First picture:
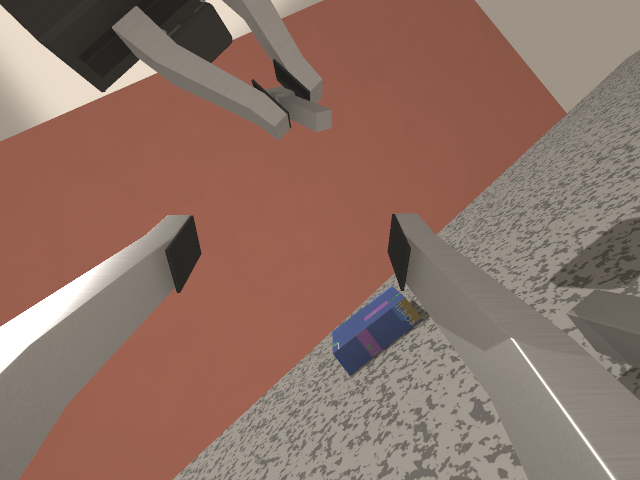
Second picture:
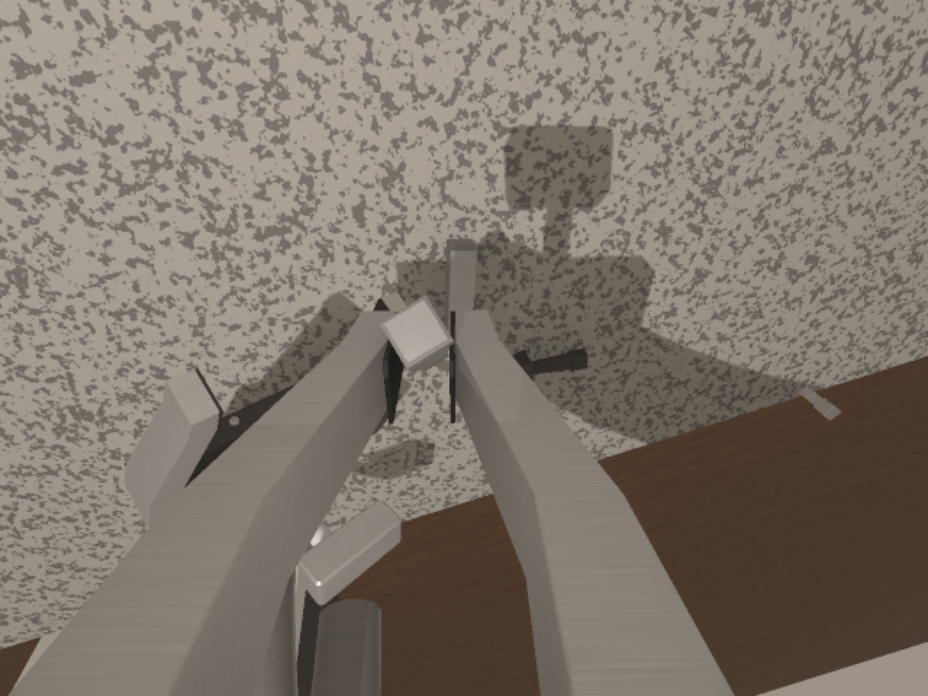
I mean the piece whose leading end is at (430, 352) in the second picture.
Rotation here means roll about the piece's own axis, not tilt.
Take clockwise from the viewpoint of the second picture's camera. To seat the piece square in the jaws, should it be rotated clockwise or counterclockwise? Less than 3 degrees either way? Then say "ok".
Clockwise

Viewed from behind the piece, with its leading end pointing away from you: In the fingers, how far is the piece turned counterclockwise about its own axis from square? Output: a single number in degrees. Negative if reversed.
31

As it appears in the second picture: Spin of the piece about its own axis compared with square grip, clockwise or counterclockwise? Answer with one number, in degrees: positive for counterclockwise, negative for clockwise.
31
